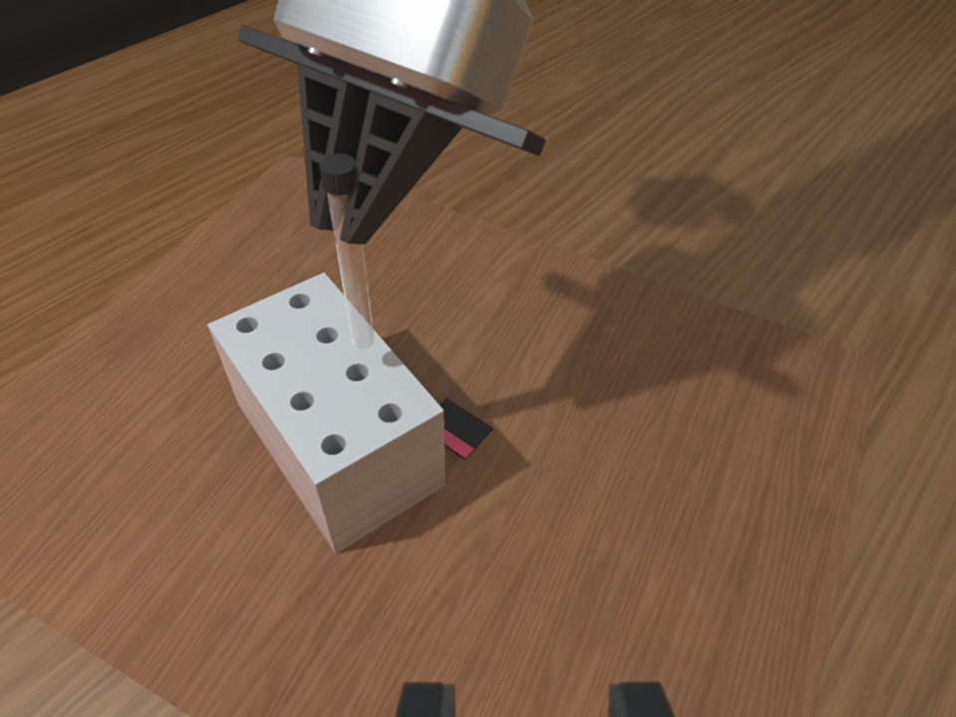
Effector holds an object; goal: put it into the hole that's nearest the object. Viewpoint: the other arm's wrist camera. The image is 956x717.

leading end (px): (363, 341)
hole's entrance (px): (357, 372)
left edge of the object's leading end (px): (353, 342)
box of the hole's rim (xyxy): [345, 363, 368, 381]
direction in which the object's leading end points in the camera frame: [-0.03, 0.64, 0.76]
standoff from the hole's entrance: 17 mm
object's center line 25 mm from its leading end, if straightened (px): (357, 300)
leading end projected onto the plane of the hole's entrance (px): (367, 365)
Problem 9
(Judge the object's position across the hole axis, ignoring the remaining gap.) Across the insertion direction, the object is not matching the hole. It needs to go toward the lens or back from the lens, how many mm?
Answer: Toward the lens, 3 mm.
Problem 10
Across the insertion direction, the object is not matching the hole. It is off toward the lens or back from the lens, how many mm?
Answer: Back from the lens, 3 mm.
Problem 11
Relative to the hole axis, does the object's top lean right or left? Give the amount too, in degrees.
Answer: 0°
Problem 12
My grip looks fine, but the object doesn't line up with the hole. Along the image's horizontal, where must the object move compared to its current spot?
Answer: To the left of it.
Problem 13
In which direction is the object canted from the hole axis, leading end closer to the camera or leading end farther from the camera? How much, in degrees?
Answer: 0°
